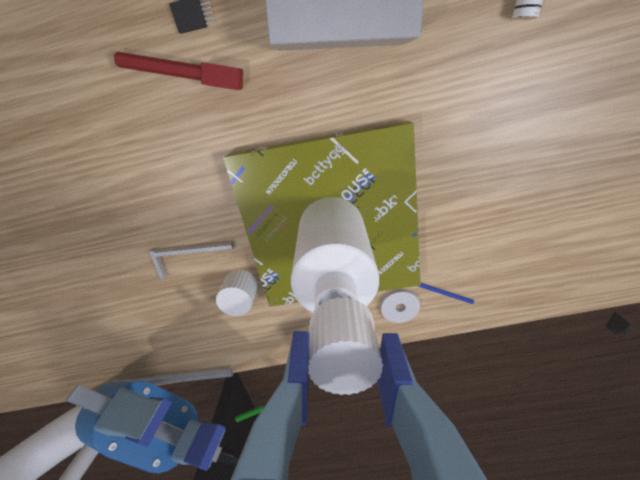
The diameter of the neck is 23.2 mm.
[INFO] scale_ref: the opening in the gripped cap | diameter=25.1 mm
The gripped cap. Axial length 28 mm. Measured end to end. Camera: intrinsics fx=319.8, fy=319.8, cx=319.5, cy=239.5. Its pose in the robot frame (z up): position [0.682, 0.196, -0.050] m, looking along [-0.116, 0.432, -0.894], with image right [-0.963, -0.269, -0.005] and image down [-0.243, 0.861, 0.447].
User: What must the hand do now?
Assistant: Move the gripped cap 1.9 mm left. Then slide it straight on.
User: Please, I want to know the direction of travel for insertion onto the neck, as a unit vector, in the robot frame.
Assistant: [0.00, 0.00, -1.00]
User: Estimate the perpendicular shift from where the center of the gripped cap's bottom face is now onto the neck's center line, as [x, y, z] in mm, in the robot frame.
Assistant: [1.7, 0.8, 0.0]
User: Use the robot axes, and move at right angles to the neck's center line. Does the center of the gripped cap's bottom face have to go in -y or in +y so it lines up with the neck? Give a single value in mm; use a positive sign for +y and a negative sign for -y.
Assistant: 0.8
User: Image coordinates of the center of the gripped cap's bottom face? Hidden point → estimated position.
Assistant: (341, 322)
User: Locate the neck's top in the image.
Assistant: (336, 306)
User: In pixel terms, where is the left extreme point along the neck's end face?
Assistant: (315, 308)
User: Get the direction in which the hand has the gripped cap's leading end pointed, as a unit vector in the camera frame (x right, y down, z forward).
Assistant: [0.00, -0.45, 0.89]
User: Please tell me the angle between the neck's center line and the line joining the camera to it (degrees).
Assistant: 38
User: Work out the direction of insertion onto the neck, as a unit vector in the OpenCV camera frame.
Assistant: [0.01, -0.45, 0.89]
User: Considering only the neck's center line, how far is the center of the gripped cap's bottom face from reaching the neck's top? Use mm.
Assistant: 12.8 mm
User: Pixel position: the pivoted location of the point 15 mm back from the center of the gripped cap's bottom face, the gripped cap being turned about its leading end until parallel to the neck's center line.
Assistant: (343, 345)
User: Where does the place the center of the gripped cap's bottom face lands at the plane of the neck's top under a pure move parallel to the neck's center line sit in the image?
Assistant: (340, 306)
